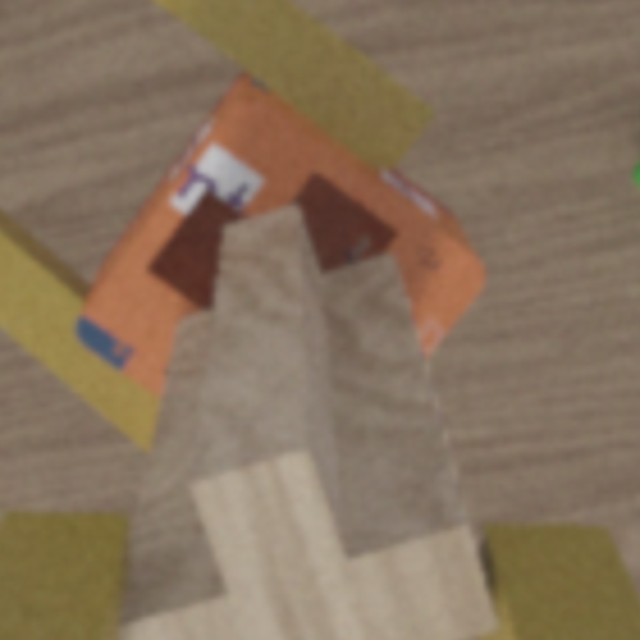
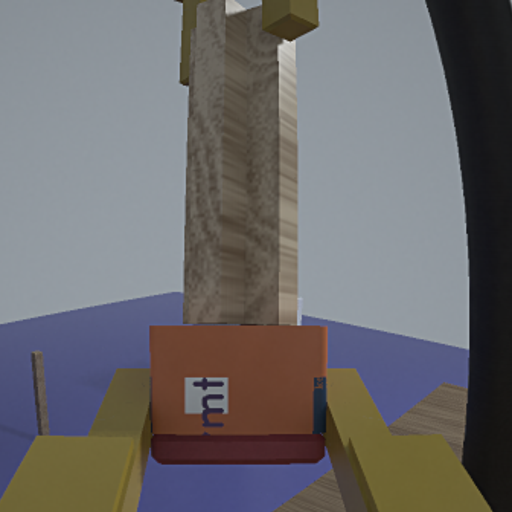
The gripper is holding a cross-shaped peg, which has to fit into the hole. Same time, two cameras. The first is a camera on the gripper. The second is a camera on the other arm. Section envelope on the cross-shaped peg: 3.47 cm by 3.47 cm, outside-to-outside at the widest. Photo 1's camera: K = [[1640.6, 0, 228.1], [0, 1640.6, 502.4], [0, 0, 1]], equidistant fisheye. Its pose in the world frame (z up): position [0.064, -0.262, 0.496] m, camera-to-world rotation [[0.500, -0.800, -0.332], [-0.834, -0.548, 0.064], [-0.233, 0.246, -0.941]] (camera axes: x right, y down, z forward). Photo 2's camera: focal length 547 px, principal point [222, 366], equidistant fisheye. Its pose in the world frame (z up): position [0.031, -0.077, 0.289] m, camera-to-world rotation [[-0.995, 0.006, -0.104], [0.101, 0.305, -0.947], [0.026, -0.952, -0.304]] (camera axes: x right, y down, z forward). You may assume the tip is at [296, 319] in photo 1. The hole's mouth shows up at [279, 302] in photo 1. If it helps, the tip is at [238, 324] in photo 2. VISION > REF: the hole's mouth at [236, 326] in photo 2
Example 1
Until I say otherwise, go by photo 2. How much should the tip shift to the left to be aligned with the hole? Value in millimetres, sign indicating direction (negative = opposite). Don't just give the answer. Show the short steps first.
Tip at [238, 324], hole at [236, 326]
Gap along the axis ≈ 0.6 mm
Pushed straight in, it lands at [238, 326]
Its miss has a component of 1.5 px to the right
Scale that way ≈ 3.29 px/mm
Offset = 1.5 / 3.29 = 0.5 mm
Answer: 0.5
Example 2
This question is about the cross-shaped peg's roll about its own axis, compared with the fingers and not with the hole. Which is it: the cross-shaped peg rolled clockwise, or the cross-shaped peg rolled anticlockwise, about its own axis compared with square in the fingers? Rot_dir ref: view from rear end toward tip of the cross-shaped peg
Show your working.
Across its tip, its midline runs from [194, 324] to [288, 325]
Square in the fingers, that would run from [207, 324] to [275, 324]
So it's rolled about 19° anticlockwise
Answer: anticlockwise
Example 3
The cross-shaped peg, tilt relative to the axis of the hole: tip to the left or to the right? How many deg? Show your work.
Tip at [238, 324]
50 mm back along its center line: [240, 166]
If it were straight, that would be at [238, 166]
The difference has a component of 2.4 px to the right
At about 3.18 px/mm, that's 2.4 / 3.18 = 0.8 mm
Its rear end leans asin(0.8 / 50) = 1° that way, so its tip points to the left
Answer: left, 1°
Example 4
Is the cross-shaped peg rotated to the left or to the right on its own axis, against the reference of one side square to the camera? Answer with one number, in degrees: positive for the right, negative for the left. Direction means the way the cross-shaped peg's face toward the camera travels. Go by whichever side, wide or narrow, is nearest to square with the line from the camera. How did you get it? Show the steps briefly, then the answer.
Across its tip, its midline runs from [194, 324] to [288, 325]
Square to the camera, that would run from [182, 323] to [294, 325]
So it's rolled about 34° to the left
Answer: -34
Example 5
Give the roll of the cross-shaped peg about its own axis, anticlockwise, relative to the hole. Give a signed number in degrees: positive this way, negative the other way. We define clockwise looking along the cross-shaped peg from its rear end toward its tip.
-35
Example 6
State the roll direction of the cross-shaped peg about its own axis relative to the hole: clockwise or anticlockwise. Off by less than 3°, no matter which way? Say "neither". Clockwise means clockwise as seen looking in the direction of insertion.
clockwise
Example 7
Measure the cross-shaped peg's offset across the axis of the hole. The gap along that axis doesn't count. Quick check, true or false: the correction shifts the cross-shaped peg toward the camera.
True
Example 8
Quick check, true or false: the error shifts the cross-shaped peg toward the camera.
False
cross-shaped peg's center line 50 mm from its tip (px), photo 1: [300, 431]
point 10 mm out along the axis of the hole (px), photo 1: [280, 319]
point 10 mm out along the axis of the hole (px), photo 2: [236, 293]
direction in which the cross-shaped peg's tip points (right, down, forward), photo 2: [-0.02, 1.00, 0.06]
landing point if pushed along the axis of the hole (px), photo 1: [296, 318]
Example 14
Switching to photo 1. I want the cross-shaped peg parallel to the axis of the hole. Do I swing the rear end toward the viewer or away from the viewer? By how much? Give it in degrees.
toward, 1°
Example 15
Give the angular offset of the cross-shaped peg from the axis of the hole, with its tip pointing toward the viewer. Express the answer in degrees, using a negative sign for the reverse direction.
1
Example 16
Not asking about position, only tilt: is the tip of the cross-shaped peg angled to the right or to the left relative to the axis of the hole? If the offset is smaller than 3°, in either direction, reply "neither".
neither
